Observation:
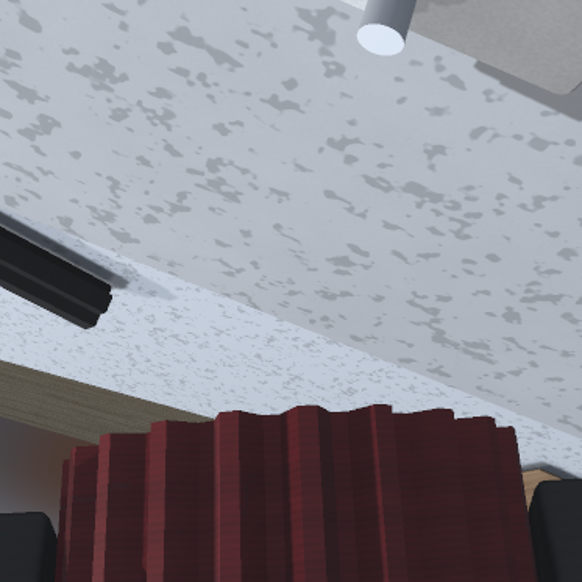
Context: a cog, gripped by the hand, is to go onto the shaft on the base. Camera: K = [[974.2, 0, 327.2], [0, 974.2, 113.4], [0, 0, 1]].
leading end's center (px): (293, 456)
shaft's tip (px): (380, 40)
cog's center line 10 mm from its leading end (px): (297, 553)
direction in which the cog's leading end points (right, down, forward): [-0.06, -0.87, 0.49]
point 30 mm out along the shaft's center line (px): (316, 250)
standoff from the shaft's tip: 47.5 mm
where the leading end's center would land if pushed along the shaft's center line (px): (388, 116)

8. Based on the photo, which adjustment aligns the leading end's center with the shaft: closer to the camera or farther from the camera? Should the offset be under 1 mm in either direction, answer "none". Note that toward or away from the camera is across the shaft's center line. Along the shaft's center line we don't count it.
closer

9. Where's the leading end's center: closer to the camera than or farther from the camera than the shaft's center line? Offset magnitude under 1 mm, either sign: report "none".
farther

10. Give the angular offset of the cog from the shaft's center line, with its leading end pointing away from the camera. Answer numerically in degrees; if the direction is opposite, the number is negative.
-3

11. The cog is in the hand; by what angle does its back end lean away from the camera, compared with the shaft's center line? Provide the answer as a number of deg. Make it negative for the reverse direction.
3

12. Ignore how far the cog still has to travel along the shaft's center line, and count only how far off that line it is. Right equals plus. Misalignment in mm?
3.9 mm

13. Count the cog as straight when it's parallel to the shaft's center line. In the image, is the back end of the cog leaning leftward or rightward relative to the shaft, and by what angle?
Rightward, 19°

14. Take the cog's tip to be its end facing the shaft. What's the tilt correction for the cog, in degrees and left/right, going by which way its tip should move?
19° right
